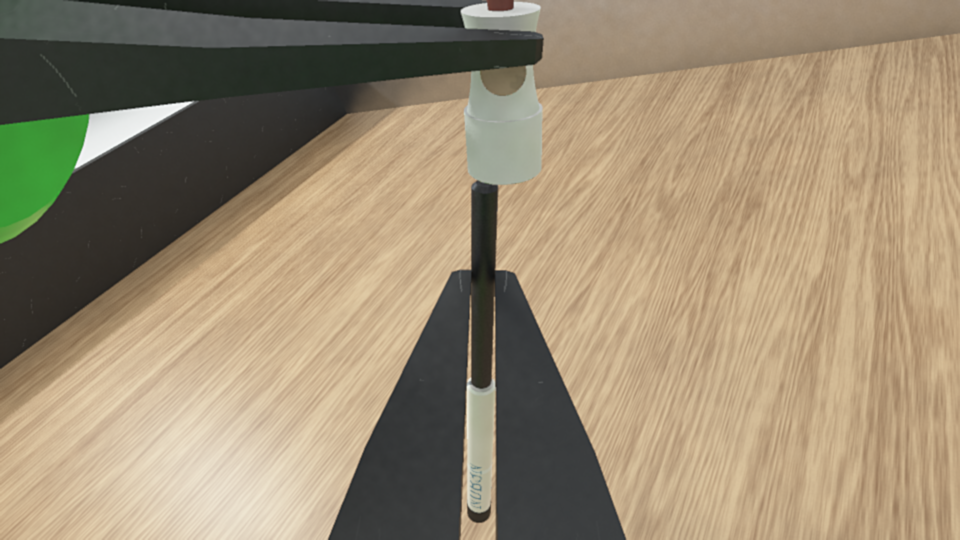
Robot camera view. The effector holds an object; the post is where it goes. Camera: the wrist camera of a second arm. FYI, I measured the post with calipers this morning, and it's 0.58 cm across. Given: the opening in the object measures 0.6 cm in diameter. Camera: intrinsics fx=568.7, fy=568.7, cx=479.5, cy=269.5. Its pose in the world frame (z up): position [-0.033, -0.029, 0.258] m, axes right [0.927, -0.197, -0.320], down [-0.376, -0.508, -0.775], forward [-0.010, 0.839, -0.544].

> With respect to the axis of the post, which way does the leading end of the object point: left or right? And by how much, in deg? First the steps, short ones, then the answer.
Leading end at [504, 169]
30 mm back along its center line: [500, 12]
If it were straight, that would be at [511, 13]
The difference has a component of 10.3 px left
At about 5.7 px/mm, that's 10.3 / 5.7 = 1.8 mm
Its rear end leans asin(1.8 / 30) = 3° that way, so its leading end points right
Answer: Right, 3°
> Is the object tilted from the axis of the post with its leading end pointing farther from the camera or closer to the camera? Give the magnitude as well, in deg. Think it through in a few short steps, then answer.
If it were straight, the object would be seen about 63° from end-on
It's seen about 66° from end-on
Its rear end leans 66 - 63 = 3° farther from the camera, so its leading end points closer to the camera
Answer: Closer, 3°
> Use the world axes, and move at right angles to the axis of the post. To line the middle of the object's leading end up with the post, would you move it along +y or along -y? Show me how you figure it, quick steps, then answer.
Move right ≈ -4.0 mm, along [0.92, -0.23, -0.33]
Move farther from the camera ≈ -0.1 mm, along [0.25, 0.97, 0.02]
y: -4.0 × -0.23 + -0.1 × 0.97 = 0.8 mm
Answer: +y
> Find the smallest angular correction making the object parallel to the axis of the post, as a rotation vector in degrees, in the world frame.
[3, 3, -1]
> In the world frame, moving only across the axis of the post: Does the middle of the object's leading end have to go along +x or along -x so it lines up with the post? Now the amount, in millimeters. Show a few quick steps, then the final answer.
Move right ≈ -4.0 mm, along [0.92, -0.23, -0.33]
Move farther from the camera ≈ -0.1 mm, along [0.25, 0.97, 0.02]
x: -4.0 × 0.92 + -0.1 × 0.25 = -3.7 mm
Answer: -x, 3.7 mm
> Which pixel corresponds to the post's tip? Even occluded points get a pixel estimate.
[485, 182]
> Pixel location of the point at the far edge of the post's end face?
[485, 178]
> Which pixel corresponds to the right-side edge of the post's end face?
[494, 182]
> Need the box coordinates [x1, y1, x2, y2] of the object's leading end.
[468, 154, 541, 185]
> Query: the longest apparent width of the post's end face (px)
18 px
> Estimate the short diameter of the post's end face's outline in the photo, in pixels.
9 px
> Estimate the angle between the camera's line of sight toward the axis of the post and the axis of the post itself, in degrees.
62°
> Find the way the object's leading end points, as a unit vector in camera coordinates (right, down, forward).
[0.05, 0.83, 0.56]
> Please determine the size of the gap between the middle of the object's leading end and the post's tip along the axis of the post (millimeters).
3.2 mm
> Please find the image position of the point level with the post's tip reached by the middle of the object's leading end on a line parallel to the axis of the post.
[504, 182]
